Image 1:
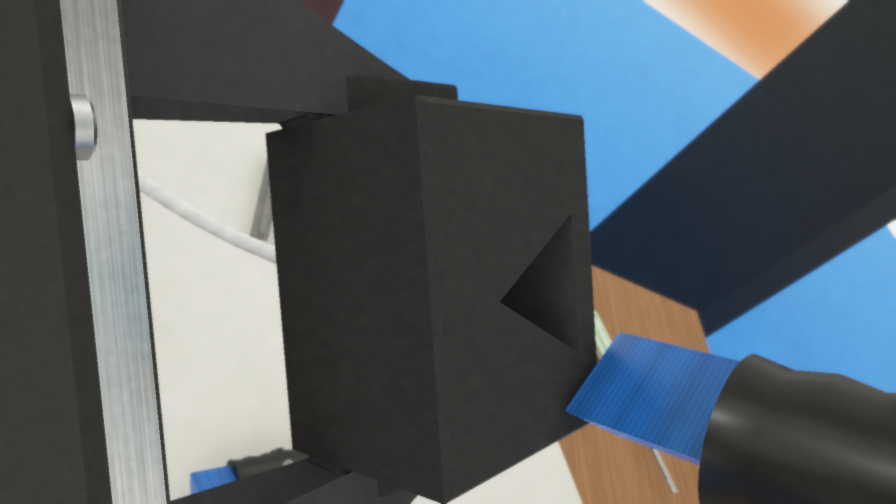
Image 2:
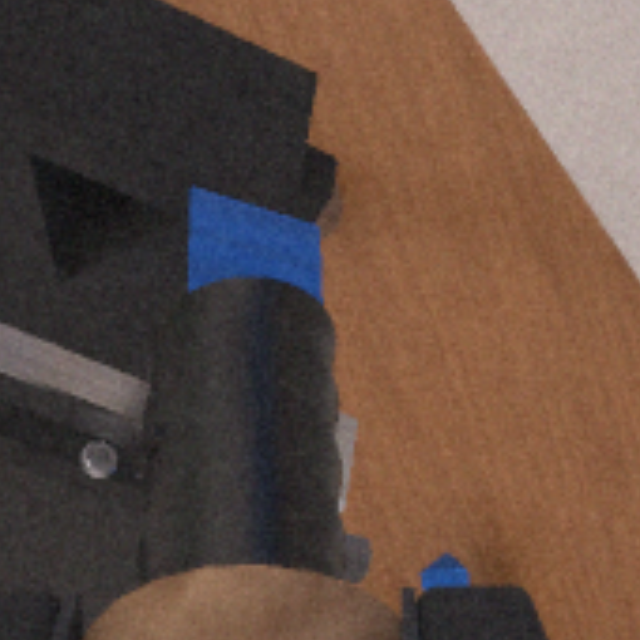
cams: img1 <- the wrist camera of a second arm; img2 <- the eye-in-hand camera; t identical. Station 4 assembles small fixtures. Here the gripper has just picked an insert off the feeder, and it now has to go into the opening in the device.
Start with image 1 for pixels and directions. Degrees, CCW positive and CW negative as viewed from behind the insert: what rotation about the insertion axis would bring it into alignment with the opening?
-2°

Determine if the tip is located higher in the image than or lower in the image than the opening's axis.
Lower

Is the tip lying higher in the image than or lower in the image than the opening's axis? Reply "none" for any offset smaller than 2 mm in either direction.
Lower

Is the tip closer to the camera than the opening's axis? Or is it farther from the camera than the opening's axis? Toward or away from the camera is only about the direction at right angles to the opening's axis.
Farther

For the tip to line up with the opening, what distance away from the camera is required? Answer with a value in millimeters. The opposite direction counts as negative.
-10.7

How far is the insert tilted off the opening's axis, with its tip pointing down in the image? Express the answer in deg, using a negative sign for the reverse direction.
-8

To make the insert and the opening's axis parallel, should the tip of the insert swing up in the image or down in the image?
Down

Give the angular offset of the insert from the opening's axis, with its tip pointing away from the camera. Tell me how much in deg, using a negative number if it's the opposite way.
-2
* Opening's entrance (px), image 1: (552, 289)
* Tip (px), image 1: (598, 391)
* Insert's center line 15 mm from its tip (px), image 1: (718, 430)
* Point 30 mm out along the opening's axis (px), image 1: (846, 300)
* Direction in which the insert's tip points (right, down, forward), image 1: [-0.73, -0.14, 0.67]
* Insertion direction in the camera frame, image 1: [-0.73, 0.01, 0.68]
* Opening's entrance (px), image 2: (90, 219)
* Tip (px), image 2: (240, 232)
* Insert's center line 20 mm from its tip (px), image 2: (241, 375)
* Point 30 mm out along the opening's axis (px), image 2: (30, 423)
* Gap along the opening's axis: 1.1 mm
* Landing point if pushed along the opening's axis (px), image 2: (242, 225)
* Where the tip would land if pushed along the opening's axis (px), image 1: (591, 390)
